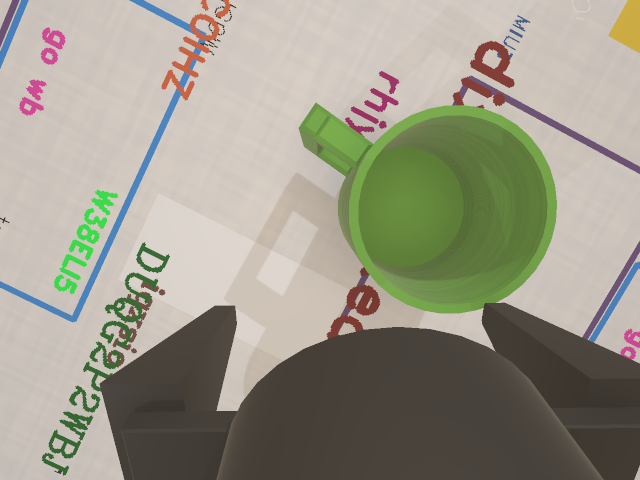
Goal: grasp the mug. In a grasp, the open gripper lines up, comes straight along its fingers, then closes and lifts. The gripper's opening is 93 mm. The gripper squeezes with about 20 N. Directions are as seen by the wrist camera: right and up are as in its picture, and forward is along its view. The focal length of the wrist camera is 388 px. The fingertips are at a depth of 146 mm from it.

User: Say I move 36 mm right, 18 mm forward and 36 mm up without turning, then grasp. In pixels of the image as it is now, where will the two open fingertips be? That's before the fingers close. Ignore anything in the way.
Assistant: (329, 220) and (548, 218)

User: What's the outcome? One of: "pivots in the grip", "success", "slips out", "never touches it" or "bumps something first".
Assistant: success

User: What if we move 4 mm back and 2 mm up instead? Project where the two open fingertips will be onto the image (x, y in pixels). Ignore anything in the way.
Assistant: (234, 311) and (488, 308)

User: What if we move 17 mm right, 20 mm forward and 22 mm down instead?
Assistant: (286, 356) and (504, 354)
